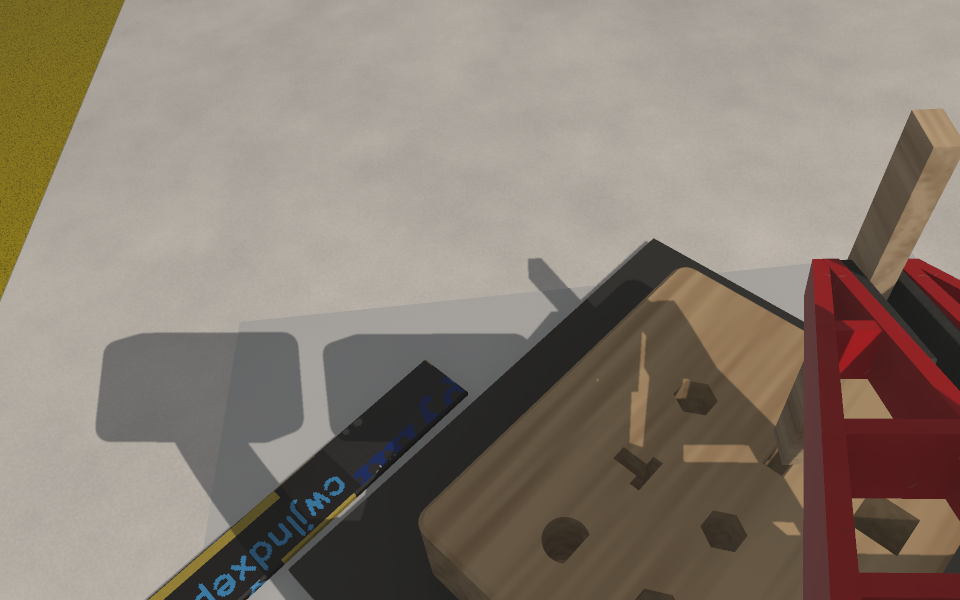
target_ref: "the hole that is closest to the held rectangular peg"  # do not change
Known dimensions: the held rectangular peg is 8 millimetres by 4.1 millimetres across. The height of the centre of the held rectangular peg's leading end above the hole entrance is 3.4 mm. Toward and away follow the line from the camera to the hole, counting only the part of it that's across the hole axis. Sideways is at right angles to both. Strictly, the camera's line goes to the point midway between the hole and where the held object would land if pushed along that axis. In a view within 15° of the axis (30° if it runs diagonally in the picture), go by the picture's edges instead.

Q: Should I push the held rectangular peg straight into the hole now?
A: No. Turn the held rectangular peg 43 degrees clockwise, as seen from its back end. Then guide it straight in.
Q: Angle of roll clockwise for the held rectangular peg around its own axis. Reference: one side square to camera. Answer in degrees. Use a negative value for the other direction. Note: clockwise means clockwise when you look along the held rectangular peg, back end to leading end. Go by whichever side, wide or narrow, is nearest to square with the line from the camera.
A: -33
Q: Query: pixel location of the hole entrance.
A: (783, 455)
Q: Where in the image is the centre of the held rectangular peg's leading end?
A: (787, 447)
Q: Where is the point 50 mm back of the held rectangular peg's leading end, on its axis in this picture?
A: (858, 296)
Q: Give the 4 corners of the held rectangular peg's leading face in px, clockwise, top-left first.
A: (773, 431), (792, 431), (801, 464), (782, 464)
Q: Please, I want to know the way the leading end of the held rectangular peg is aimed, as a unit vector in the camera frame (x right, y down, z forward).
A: [0.07, 0.65, 0.75]
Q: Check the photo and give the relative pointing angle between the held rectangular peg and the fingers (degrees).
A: 71 degrees
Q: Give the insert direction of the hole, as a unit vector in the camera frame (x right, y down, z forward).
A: [0.07, 0.65, 0.75]
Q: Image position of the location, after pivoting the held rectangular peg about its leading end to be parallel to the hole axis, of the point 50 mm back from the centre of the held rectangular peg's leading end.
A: (858, 296)
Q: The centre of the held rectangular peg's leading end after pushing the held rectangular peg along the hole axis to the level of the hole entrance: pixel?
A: (783, 455)
